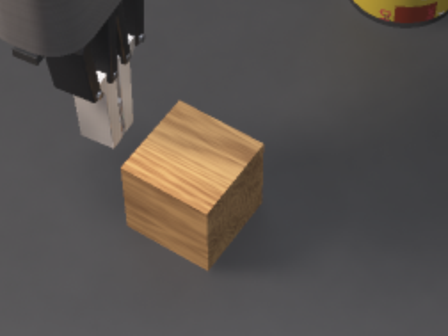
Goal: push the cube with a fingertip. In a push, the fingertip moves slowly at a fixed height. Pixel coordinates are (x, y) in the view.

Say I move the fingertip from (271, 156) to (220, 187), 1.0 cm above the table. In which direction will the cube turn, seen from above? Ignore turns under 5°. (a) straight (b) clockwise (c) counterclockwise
a
